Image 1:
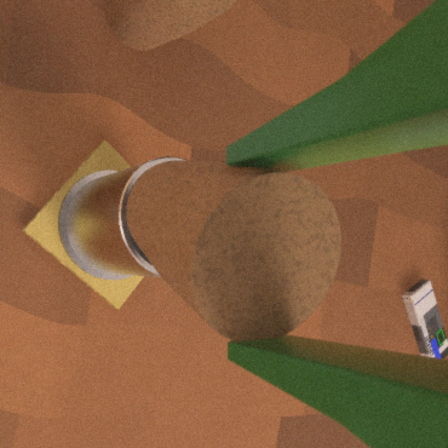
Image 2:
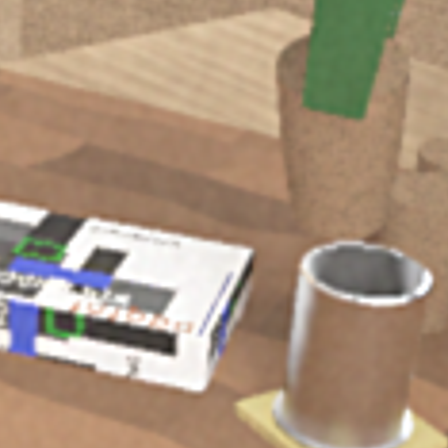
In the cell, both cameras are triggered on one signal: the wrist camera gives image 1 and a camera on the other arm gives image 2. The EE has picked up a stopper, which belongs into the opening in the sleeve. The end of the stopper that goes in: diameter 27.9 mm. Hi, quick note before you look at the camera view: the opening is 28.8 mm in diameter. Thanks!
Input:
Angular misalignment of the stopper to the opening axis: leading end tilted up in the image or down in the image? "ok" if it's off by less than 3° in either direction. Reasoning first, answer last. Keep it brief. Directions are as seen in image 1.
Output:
Leading end at (173, 210)
30 mm back along its center line: (238, 244)
If it were straight, that would be at (252, 199)
The difference has a component of 43.1 px down in the image
At about 5.48 px/mm, that's 43.1 / 5.48 = 7.9 mm
Its tail end leans asin(7.9 / 30) = 15° that way, so its leading end points up in the image
Answer: Up
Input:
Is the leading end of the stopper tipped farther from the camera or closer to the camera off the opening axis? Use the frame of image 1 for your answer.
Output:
Farther
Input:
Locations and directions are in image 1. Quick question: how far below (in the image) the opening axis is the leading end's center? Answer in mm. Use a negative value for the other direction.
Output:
-1.8
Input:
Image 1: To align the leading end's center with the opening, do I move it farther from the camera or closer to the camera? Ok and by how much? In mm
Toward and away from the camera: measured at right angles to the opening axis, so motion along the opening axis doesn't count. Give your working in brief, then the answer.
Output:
Image 1: leading end at (173, 210), opening at (176, 217)
Image 2: leading end at (339, 210), opening at (366, 271)
Let g be the gap along the axis, d the offset away from image 1's camera, and s the offset downward in image 1
s ≈ -1.8 mm
In image 1 it looks -0.4 mm out along the axis: 0.49 g + 0.87 d + 0.01 s = -0.4
In image 2 it looks 13.5 mm out along the axis: 0.9 g + 0.04 d - 0.44 s = 13.5
Solving: g = 14.5 mm, d = -8.6 mm
Answer: Farther, 8.6 mm
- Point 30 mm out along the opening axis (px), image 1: (244, 209)
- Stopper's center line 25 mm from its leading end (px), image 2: (341, 124)
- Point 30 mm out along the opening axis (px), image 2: (385, 157)
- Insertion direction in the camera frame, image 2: [-0.07, 0.87, 0.50]
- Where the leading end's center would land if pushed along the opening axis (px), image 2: (331, 264)
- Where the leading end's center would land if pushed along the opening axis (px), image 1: (146, 214)
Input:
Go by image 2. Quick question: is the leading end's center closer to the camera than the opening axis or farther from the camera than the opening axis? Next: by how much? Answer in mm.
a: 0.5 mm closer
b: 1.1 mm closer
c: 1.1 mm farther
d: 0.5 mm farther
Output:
c
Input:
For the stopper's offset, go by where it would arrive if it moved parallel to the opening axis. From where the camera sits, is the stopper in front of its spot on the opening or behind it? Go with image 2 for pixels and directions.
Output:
behind
